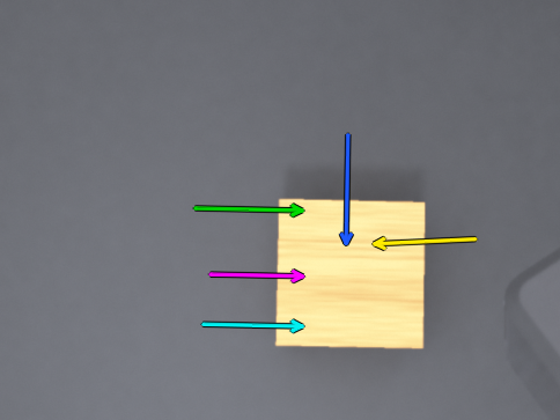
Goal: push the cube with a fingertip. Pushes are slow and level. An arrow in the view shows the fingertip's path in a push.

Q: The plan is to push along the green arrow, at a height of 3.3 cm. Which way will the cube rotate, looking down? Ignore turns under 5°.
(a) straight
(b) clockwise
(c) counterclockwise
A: b

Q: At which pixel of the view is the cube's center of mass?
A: [347, 276]
